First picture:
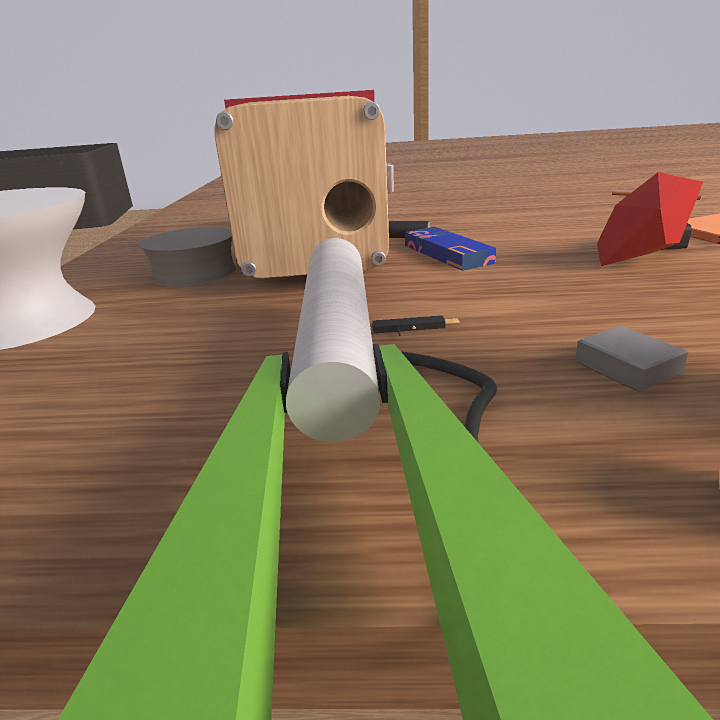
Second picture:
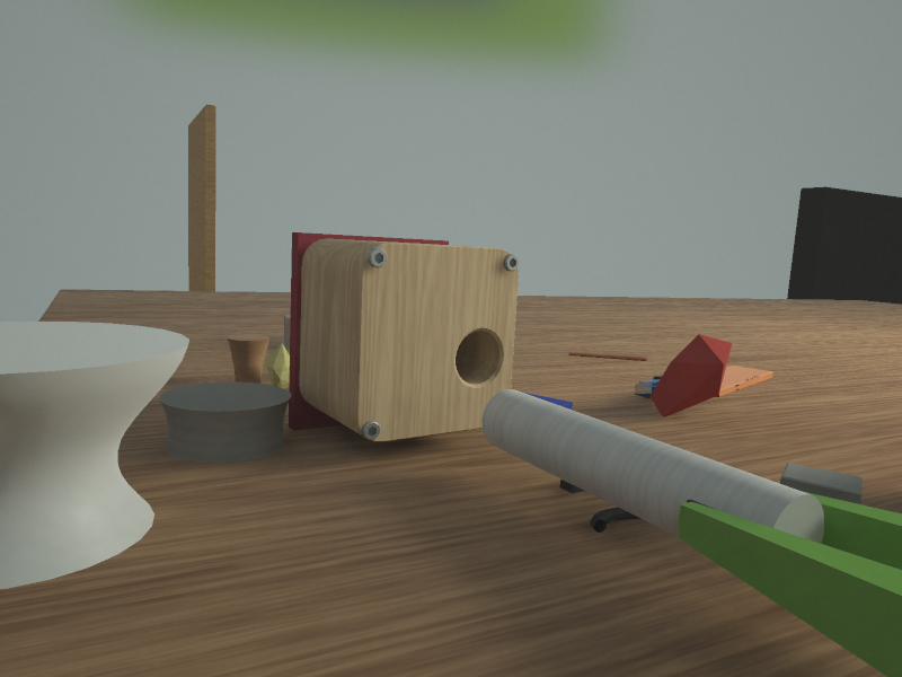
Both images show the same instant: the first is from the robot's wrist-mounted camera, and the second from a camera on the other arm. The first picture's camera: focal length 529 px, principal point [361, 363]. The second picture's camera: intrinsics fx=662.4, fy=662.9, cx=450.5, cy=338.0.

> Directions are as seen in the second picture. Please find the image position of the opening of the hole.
[479, 358]
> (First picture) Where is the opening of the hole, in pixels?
[348, 207]
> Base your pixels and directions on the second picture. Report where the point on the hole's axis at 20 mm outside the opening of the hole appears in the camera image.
[511, 367]
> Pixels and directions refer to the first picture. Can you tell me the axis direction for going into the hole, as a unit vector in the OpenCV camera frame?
[-0.08, -0.46, 0.89]
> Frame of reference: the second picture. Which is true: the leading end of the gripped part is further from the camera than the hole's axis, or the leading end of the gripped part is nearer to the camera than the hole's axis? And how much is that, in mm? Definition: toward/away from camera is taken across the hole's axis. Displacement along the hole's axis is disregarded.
nearer, 2.6 mm
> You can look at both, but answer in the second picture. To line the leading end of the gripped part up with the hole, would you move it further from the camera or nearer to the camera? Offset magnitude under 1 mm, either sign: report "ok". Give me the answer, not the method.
further
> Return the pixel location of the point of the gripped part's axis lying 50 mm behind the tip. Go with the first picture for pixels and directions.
[334, 308]
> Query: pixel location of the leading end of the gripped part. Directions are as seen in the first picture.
[335, 264]
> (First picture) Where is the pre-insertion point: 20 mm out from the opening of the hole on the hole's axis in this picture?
[351, 217]
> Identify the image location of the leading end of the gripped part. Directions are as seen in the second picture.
[506, 418]
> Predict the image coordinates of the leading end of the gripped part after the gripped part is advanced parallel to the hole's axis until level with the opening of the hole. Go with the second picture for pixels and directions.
[460, 400]
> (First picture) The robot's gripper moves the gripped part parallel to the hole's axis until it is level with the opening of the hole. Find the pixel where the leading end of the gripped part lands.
[333, 245]
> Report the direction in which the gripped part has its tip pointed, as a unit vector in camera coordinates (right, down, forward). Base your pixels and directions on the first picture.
[-0.04, -0.46, 0.89]
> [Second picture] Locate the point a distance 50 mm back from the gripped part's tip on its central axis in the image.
[605, 460]
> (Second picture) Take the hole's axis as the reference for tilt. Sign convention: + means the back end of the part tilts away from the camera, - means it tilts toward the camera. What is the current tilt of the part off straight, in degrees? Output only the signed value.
-2
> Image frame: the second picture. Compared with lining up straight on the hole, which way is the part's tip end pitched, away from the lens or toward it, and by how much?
Away from the lens, 2°
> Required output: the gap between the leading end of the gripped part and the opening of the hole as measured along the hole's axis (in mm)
29.4 mm
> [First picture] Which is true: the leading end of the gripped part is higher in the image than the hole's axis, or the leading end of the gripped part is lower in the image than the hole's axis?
lower
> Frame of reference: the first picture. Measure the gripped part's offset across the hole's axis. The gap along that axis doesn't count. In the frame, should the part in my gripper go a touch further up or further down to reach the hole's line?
up
